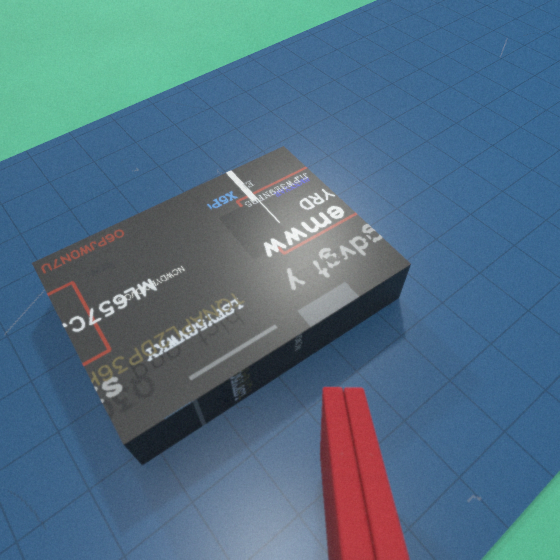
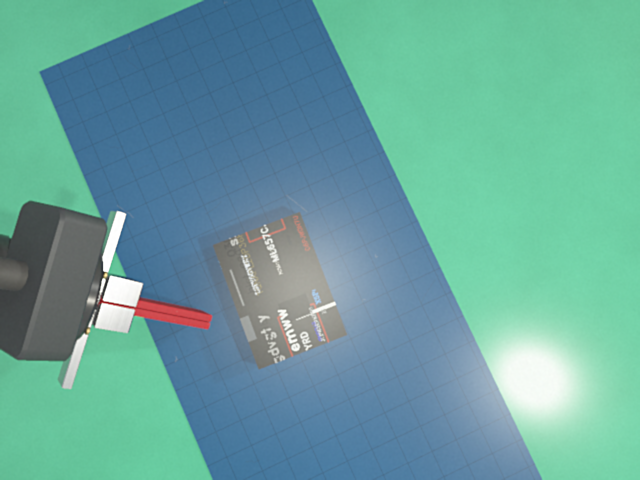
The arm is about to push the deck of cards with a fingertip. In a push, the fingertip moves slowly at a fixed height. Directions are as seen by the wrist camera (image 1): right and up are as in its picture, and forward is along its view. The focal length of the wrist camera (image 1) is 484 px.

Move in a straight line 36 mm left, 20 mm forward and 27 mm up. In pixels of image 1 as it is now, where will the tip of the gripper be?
[209, 310]

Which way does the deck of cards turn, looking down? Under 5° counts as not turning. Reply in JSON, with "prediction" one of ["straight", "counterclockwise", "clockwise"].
{"prediction": "clockwise"}

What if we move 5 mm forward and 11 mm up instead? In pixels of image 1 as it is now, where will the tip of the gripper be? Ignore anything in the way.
[338, 372]
